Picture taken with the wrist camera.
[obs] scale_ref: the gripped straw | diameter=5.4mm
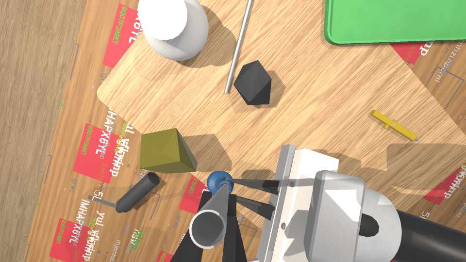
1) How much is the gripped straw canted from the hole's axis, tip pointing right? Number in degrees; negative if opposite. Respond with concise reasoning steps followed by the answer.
Tip at (225, 187)
50 mm back along its center line: (223, 191)
If it were straight, that would be at (235, 194)
The difference has a component of 11.8 px left
At about 1.76 px/mm, that's 11.8 / 1.76 = 6.7 mm
Its back end leans asin(6.7 / 50) = 8° that way, so its tip points right
Final answer: 8

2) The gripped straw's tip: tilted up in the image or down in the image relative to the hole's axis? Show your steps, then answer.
Tip at (225, 187)
50 mm back along its center line: (223, 191)
If it were straight, that would be at (235, 194)
The difference has a component of 3.3 px up in the image
At about 1.84 px/mm, that's 3.3 / 1.84 = 1.8 mm
Its back end leans asin(1.8 / 50) = 2° that way, so its tip points down in the image
Final answer: Down
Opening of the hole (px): (225, 187)
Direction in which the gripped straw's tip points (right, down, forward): [-0.01, 0.21, 0.98]

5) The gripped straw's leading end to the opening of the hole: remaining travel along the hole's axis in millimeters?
Can't tell exactly when looking along the axis: probably 0 to 6 mm. A side view would help.
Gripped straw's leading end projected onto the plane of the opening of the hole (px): (225, 187)
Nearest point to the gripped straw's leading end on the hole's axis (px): (225, 187)
